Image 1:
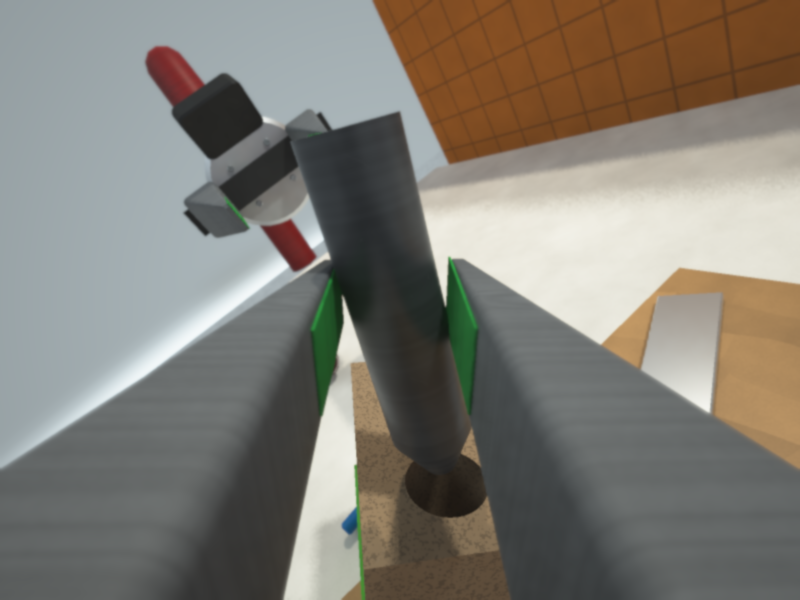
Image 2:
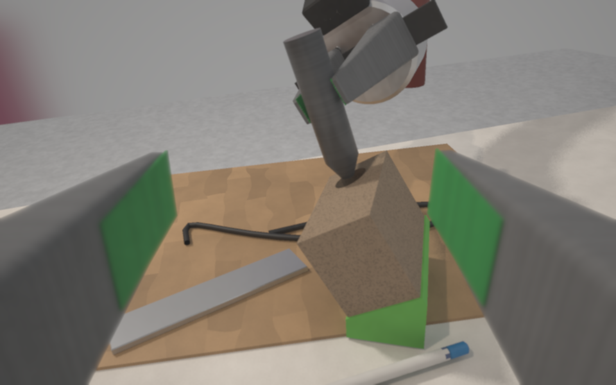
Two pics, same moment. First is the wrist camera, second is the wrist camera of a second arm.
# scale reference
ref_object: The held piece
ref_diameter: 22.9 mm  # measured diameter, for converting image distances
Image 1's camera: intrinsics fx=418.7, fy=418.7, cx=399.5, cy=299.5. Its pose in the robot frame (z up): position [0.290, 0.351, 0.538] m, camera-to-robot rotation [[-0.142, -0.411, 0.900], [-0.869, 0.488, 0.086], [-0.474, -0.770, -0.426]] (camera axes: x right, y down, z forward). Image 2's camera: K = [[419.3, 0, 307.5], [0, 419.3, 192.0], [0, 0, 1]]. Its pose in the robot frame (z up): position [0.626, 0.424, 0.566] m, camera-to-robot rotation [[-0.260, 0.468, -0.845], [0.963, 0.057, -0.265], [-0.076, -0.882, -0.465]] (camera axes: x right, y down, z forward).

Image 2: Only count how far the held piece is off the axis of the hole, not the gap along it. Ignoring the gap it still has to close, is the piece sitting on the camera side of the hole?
Yes
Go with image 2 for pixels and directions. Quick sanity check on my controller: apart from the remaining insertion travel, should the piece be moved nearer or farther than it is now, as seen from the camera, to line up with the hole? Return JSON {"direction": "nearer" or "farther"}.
{"direction": "farther"}
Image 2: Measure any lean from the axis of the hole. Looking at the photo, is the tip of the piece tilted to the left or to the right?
To the left.
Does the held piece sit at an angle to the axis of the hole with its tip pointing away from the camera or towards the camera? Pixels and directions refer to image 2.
away
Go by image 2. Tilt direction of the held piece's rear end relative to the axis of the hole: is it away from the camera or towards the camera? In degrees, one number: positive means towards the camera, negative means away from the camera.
7
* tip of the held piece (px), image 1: (441, 462)
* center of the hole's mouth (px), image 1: (446, 481)
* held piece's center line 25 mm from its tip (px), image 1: (421, 394)
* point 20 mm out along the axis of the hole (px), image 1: (449, 426)
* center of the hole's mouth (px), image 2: (350, 177)
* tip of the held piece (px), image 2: (347, 175)
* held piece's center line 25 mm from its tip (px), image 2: (336, 142)
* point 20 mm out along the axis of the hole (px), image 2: (335, 153)
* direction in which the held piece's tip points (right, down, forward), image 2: [0.32, 0.85, 0.42]
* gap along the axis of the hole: 3 mm
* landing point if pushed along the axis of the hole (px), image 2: (350, 180)
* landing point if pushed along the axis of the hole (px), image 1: (440, 470)
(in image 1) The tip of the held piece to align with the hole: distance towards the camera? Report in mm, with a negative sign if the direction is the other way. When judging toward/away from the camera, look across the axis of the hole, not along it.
3
